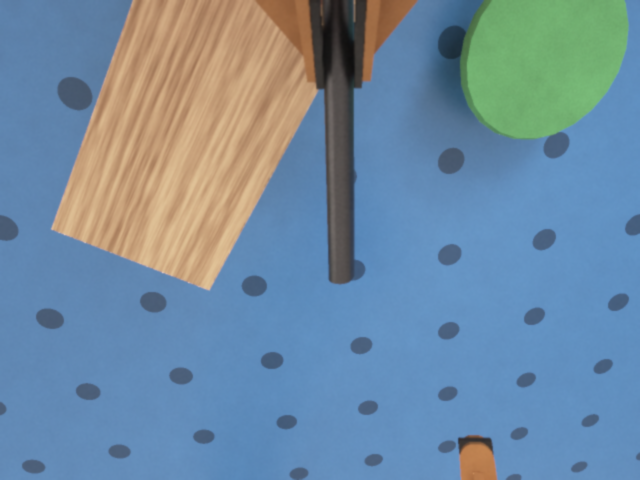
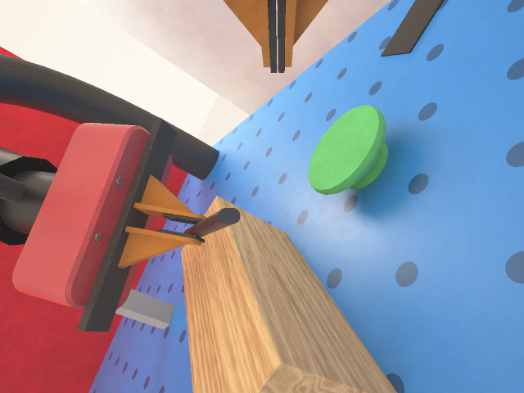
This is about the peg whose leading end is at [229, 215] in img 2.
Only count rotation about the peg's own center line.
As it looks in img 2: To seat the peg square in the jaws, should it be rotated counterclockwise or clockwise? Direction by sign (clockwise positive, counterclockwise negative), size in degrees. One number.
19
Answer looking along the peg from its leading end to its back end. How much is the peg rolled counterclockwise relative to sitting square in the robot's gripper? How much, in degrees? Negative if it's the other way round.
19
